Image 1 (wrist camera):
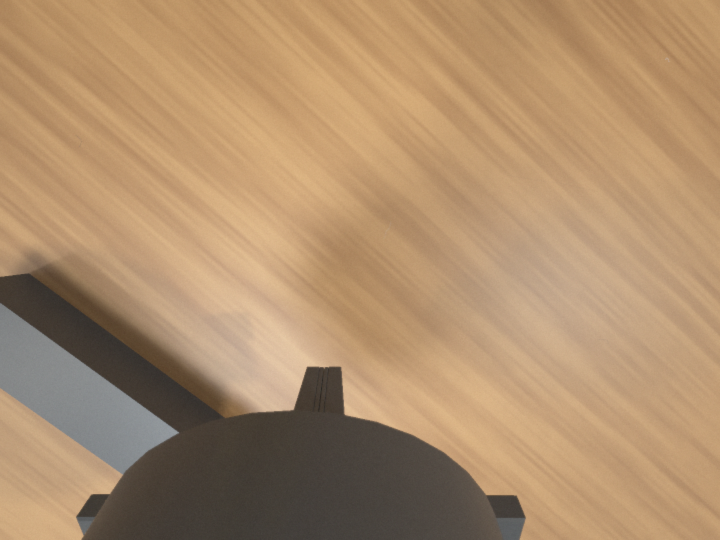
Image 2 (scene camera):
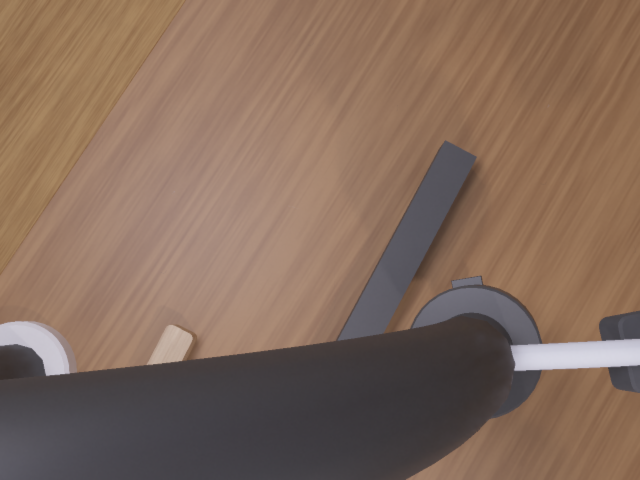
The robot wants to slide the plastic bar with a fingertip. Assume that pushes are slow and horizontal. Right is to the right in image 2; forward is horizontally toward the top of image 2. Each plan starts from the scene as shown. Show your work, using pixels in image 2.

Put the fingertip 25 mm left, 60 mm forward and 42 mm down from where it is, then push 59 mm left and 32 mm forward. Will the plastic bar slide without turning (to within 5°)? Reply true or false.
Center of mass: (387, 283)
Path: (439, 264) to (370, 227)
Looking along the push, its line passes 36 mm right of the center of mass.
Pushing on the right turns it counterclockwise.
Answer: false

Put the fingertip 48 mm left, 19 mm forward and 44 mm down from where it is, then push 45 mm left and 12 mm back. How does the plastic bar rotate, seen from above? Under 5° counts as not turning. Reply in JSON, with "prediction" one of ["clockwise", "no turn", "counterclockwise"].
Center of mass: (387, 283)
Path: (413, 312) to (361, 326)
Looking along the push, its line passes 30 mm left of the center of mass.
Pushing on the left turns it clockwise.
Answer: {"prediction": "clockwise"}
